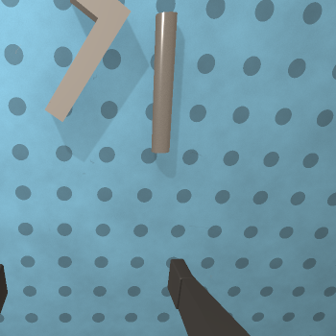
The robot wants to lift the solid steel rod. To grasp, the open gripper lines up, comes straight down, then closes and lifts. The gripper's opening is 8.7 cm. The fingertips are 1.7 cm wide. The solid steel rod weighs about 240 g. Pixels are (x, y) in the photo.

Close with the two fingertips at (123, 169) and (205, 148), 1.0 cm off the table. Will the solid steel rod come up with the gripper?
No.
